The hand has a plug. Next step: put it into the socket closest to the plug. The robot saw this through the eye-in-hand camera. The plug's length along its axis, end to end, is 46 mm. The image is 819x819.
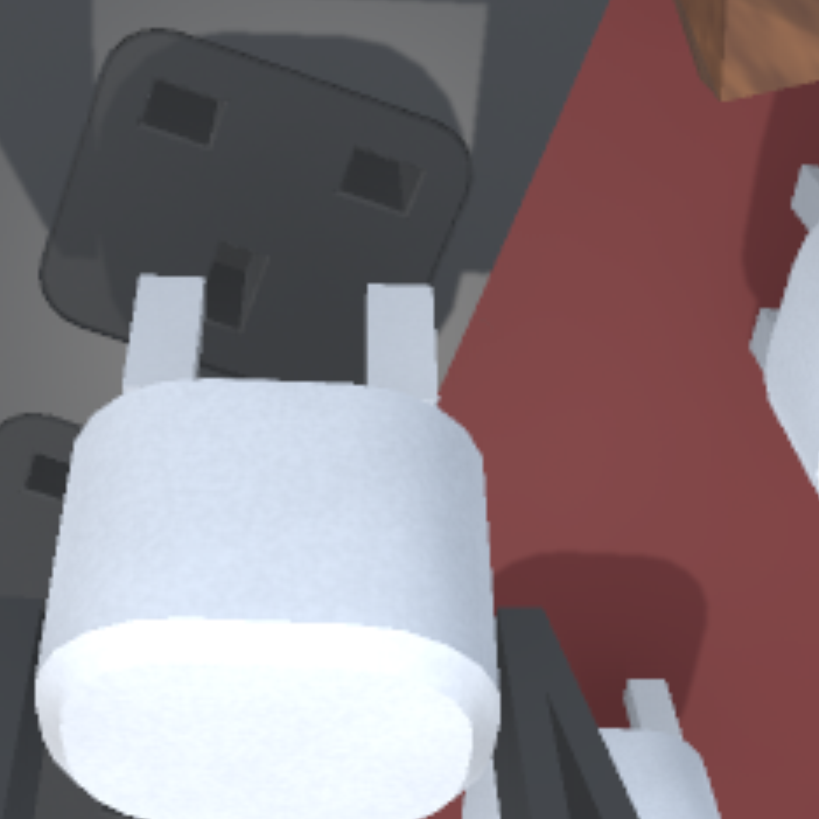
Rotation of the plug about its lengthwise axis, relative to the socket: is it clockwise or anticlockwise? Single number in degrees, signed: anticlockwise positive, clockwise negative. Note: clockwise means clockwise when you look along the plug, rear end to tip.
+18
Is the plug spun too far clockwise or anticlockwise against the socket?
anticlockwise
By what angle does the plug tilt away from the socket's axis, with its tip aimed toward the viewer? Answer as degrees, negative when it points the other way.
+18
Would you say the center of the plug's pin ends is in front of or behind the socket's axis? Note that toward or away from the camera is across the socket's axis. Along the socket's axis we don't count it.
behind
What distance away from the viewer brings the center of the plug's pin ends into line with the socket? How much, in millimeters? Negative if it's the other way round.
-10
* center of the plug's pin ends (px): [284, 361]
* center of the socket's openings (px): [252, 227]
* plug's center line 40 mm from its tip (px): [268, 696]
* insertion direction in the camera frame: [-0.03, -0.41, 0.91]
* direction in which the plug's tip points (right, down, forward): [0.00, -0.67, 0.75]
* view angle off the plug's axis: 45 degrees
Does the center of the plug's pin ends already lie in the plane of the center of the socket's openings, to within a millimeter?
no
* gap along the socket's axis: 12 mm
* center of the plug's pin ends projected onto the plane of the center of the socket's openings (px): [286, 311]
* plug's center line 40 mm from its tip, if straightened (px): [272, 593]
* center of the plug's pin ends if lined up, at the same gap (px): [246, 272]
